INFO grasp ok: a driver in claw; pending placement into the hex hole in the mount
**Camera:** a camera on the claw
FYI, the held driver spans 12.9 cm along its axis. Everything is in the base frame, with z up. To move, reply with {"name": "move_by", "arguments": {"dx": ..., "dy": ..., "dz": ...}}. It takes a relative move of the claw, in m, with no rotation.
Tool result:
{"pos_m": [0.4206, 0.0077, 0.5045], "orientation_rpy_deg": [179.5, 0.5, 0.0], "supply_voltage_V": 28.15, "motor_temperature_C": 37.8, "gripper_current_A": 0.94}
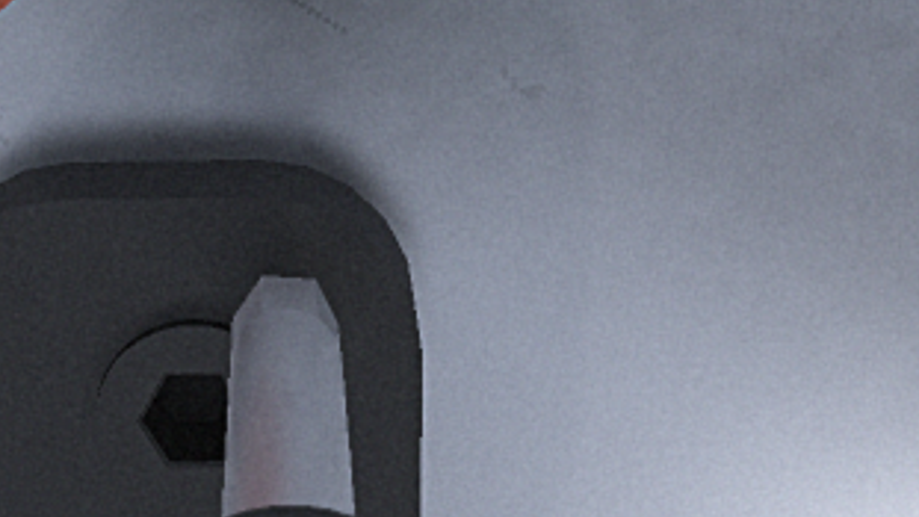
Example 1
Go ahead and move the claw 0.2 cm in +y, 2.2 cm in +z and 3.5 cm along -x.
{"name": "move_by", "arguments": {"dx": -0.0350, "dy": 0.0020, "dz": 0.0220}}
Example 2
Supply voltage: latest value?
28.15 V
